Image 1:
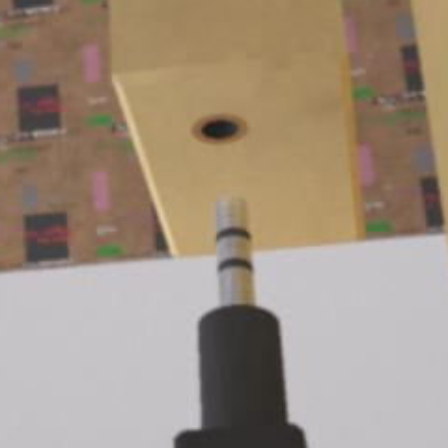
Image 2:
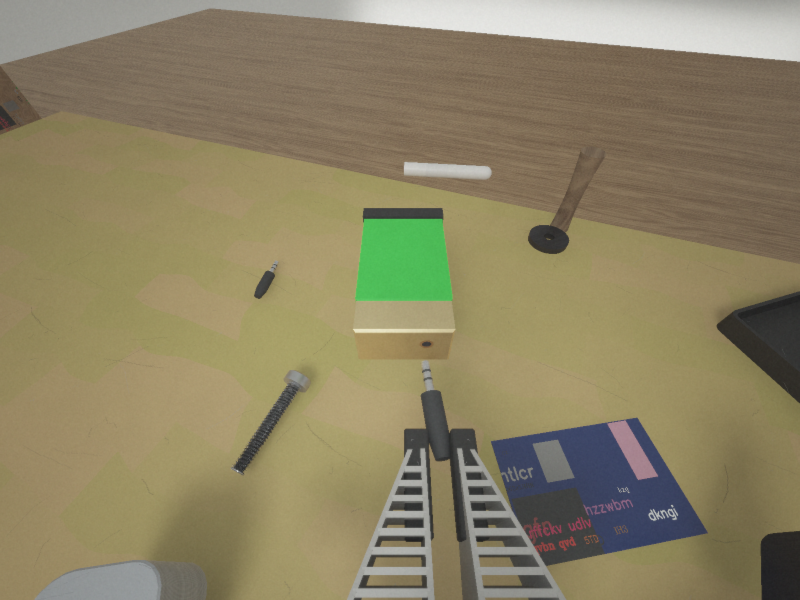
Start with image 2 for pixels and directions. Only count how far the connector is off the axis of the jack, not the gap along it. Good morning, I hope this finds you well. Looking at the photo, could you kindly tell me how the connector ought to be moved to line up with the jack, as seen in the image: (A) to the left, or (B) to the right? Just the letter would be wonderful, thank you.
B

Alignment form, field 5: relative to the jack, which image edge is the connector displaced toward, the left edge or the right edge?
Left edge

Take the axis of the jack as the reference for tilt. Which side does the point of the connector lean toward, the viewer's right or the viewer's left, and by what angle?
The viewer's left, 7°
